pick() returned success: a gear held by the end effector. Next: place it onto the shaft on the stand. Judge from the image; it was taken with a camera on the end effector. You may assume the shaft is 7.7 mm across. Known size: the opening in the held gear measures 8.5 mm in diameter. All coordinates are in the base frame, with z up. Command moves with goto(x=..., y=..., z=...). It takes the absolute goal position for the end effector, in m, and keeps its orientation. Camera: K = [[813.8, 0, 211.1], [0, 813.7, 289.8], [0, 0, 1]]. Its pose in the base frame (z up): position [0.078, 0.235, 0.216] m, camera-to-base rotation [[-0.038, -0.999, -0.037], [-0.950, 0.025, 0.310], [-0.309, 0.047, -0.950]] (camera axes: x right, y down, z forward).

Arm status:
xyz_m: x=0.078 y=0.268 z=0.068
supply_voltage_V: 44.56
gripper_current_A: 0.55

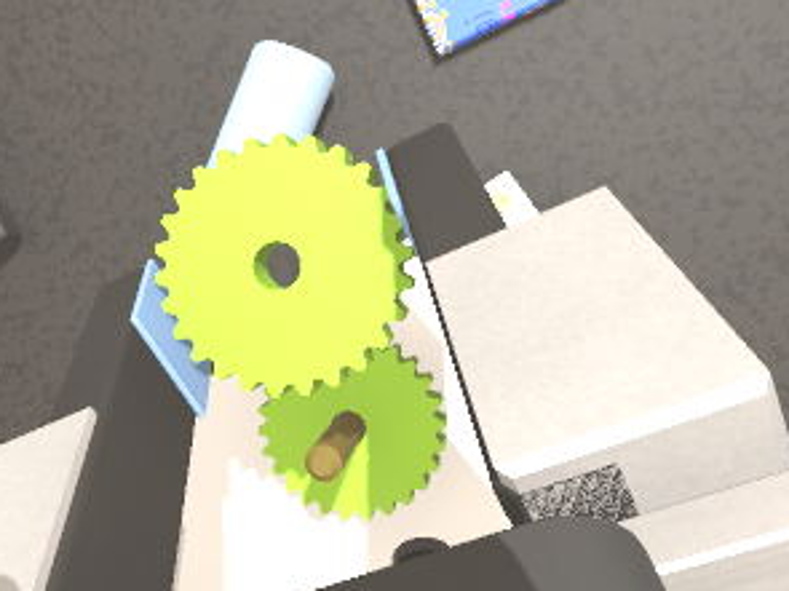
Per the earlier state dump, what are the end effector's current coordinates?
x=0.078 y=0.268 z=0.068
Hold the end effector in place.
goto(x=0.078, y=0.268, z=0.068)
